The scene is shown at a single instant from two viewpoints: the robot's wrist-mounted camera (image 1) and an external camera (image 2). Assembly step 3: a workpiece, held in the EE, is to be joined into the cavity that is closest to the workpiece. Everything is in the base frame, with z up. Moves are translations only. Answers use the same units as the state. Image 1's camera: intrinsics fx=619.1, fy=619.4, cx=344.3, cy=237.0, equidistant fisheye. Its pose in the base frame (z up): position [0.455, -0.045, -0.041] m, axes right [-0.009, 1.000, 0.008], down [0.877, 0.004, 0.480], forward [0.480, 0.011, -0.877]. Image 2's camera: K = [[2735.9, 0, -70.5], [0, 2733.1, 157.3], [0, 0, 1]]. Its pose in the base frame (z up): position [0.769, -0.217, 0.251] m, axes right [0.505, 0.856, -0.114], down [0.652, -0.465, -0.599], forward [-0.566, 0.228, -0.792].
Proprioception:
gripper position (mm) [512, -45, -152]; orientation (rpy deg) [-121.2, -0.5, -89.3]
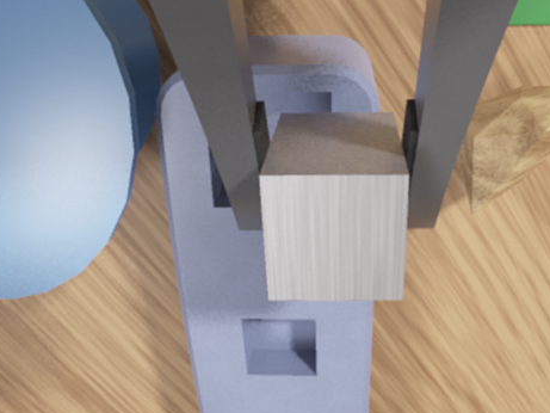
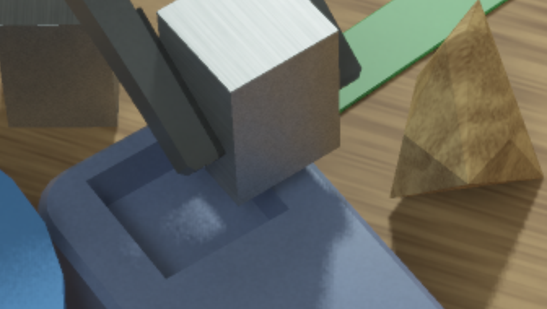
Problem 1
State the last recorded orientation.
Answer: [-121.2, -0.5, -89.3]

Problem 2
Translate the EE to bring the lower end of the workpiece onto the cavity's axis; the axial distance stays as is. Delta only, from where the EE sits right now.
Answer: [0, -15, 0]
